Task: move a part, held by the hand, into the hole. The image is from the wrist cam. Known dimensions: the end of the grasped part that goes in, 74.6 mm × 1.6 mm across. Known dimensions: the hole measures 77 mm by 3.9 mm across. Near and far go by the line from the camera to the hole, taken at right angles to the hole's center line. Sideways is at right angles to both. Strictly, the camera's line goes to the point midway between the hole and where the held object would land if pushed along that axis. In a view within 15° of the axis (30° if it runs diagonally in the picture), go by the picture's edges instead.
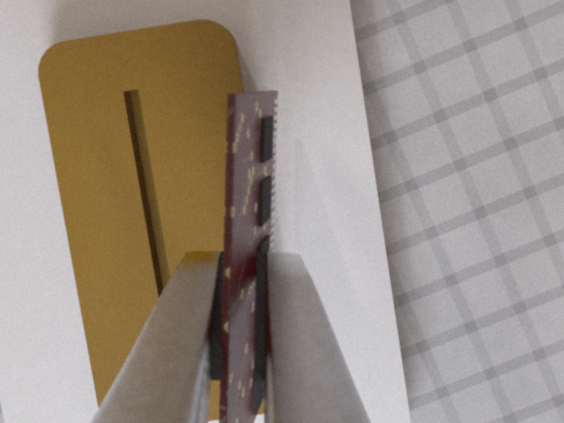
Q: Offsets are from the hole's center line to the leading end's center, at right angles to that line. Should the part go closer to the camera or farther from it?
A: Farther
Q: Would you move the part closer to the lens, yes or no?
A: No
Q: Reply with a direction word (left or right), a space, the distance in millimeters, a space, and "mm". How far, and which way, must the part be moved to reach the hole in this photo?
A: left 27.0 mm
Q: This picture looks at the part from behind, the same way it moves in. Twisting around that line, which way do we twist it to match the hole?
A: Counterclockwise.
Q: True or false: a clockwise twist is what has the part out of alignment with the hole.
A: True
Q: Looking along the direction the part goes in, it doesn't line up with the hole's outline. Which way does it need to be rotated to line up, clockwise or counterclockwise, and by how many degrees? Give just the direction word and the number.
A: counterclockwise 10.3
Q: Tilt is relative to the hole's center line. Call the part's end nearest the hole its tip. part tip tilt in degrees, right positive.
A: 9.9
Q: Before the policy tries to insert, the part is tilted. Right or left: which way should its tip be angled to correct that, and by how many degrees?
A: Left, 9.9 degrees
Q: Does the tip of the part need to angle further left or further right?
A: Further left
